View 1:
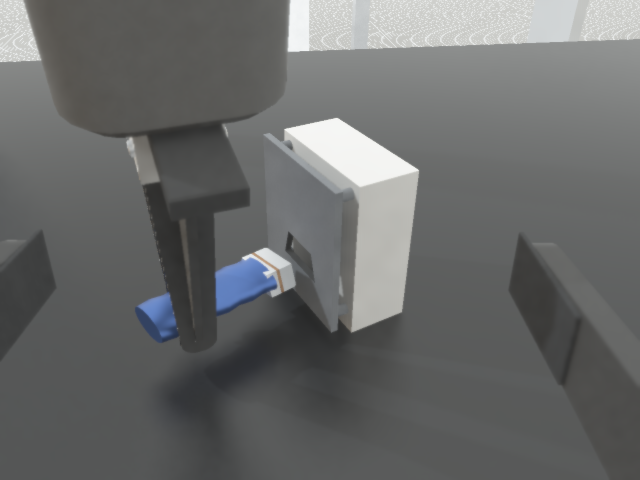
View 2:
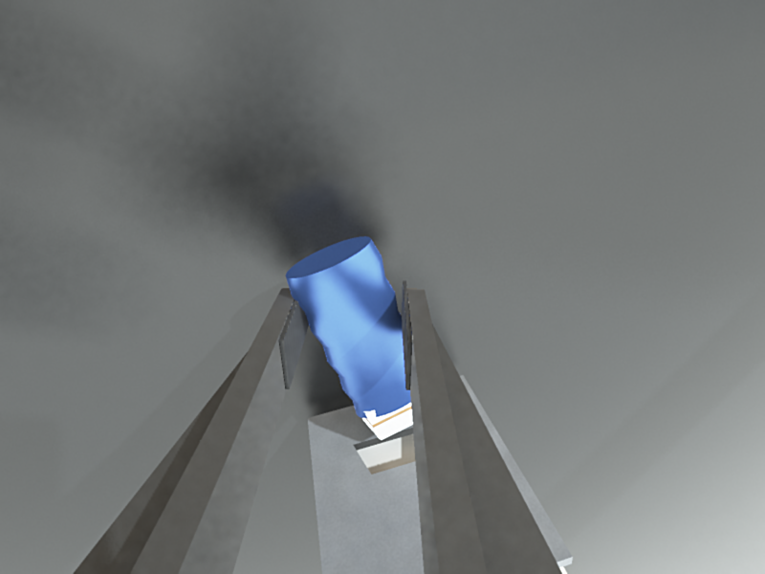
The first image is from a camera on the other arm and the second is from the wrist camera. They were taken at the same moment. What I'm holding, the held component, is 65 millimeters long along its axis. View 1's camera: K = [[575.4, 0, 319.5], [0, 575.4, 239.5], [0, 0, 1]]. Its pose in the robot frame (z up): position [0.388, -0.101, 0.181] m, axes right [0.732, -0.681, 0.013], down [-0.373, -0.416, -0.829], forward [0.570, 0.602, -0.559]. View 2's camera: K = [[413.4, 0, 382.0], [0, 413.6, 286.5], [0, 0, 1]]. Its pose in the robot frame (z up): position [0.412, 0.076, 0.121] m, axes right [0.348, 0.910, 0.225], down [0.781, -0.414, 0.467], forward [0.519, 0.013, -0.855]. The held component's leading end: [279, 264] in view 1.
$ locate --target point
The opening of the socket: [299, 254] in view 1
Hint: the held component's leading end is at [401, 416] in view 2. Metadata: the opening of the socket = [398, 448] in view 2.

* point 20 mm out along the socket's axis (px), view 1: [259, 267]
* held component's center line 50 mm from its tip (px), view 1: [182, 309]
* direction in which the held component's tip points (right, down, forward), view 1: [0.76, -0.34, 0.56]
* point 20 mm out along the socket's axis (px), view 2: [390, 406]
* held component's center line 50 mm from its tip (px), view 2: [349, 302]
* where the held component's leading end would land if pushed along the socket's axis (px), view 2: [404, 433]
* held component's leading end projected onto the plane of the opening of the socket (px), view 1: [295, 259]
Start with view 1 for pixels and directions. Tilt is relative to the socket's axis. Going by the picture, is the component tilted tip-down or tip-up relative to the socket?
tip-up
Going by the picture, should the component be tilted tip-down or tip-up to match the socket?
tip-down
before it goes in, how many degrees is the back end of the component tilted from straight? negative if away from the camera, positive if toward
+9°
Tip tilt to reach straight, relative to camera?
9° toward the camera.
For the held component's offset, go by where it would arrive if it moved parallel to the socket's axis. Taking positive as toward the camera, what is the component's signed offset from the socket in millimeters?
-6 mm
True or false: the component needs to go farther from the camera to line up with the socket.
False
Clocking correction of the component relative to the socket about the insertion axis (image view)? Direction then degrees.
CW 4 deg
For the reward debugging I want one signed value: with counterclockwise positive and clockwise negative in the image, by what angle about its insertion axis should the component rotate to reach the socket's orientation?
-4°
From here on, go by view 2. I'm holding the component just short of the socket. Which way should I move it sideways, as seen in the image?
Left.
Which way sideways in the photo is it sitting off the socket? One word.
right
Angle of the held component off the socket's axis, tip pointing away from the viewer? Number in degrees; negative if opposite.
2
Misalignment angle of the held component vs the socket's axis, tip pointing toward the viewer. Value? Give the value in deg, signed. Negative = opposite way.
-2
